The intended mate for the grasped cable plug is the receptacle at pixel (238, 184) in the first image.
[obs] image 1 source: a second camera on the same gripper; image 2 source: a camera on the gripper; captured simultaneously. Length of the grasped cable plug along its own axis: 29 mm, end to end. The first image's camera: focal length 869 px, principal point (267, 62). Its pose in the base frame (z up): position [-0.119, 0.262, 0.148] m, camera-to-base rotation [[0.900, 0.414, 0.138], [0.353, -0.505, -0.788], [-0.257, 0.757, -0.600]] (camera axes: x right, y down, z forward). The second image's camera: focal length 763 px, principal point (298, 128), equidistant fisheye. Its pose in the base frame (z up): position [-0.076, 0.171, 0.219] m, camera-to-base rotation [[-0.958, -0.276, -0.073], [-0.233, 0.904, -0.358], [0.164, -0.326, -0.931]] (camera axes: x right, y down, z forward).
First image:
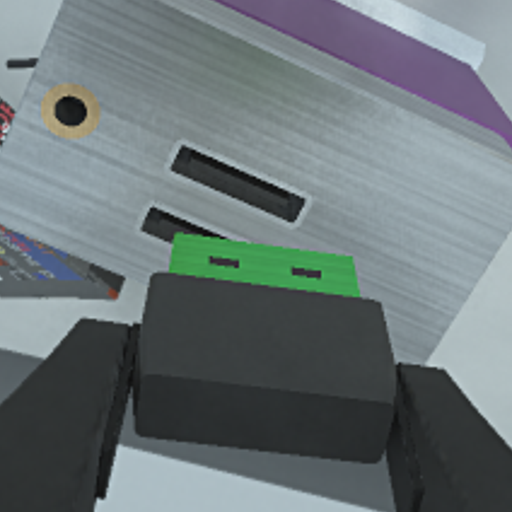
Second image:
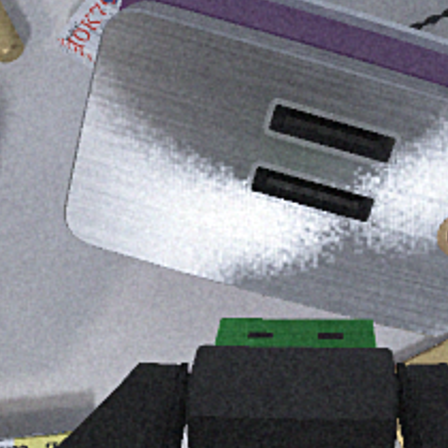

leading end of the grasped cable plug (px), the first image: (261, 259)
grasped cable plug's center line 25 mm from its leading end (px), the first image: (263, 390)
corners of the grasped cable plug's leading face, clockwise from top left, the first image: (174, 231), (353, 255), (346, 285), (170, 262)
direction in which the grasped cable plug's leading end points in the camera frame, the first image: [-0.02, -0.34, 0.94]
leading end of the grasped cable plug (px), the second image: (296, 331)
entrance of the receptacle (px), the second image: (312, 194)
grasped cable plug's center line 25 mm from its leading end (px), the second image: (291, 424)
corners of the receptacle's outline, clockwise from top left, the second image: (257, 165), (375, 198), (366, 222), (250, 190)
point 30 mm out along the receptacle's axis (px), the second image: (314, 261)
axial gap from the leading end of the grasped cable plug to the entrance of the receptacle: 38 mm
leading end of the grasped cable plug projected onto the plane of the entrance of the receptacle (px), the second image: (298, 233)
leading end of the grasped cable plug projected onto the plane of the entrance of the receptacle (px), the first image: (262, 144)
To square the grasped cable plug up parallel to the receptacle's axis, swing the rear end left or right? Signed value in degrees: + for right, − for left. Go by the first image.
-1
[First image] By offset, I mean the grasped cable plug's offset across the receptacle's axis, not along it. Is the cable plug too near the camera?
Yes
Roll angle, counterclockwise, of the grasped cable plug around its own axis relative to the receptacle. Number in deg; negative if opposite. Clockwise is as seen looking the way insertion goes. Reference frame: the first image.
+17
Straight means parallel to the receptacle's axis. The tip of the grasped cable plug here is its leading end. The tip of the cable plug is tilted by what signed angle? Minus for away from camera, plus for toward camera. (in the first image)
+2°
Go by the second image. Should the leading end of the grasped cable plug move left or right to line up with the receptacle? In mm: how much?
right, 3 mm
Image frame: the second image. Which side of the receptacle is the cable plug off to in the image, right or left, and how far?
Left, 3 mm
